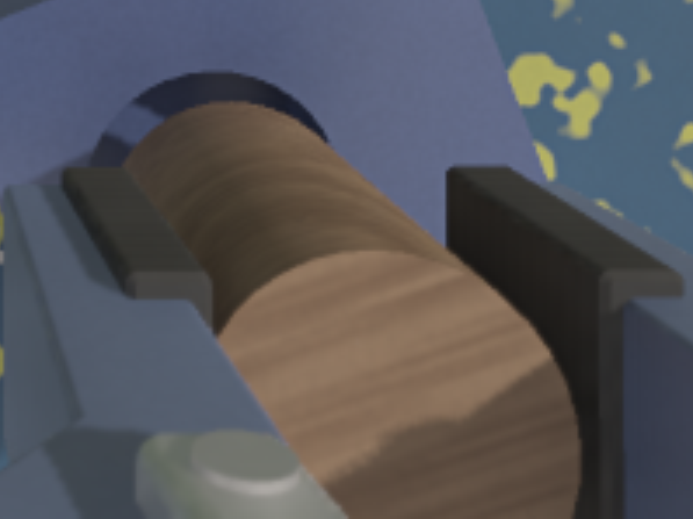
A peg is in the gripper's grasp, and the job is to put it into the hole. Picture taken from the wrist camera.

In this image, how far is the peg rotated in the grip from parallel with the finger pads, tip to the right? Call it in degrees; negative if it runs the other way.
6
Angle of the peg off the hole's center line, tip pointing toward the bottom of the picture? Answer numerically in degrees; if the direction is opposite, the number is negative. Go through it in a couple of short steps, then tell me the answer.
Tip at [234, 228]
30 mm back along its center line: [316, 345]
If it were straight, that would be at [358, 408]
The difference has a component of 59.0 px toward the top of the picture
At about 13.44 px/mm, that's 59.0 / 13.44 = 4.4 mm
Its rear end leans asin(4.4 / 30) = 8° that way, so its tip points toward the bottom of the picture
Final answer: 8
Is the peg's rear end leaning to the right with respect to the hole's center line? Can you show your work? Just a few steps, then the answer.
Tip at [234, 228]
30 mm back along its center line: [316, 345]
If it were straight, that would be at [358, 408]
The difference has a component of 41.1 px to the left
At about 13.85 px/mm, that's 41.1 / 13.85 = 3.0 mm
Its rear end leans asin(3.0 / 30) = 6° that way, so its tip points to the right
Final answer: no
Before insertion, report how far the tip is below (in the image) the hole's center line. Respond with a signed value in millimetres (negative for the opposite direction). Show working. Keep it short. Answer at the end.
Tip at [234, 228], hole at [212, 198]
Gap along the axis ≈ 4.1 mm
Pushed straight in, it lands at [221, 210]
Its miss has a component of 11.8 px toward the bottom of the picture
Scale that way ≈ 10.27 px/mm
Offset = 11.8 / 10.27 = 1.1 mm
Final answer: 1.1
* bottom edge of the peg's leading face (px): [236, 356]
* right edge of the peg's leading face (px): [362, 231]
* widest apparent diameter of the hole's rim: 259 px
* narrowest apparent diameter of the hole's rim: 250 px
